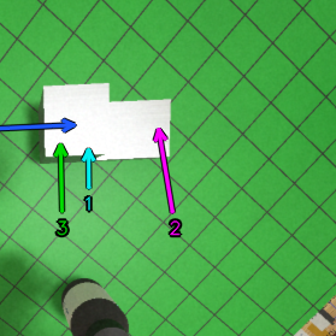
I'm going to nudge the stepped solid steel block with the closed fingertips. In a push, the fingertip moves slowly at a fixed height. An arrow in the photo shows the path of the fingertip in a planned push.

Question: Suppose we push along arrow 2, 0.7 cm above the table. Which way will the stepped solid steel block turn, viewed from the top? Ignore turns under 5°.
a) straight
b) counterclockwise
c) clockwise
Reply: b
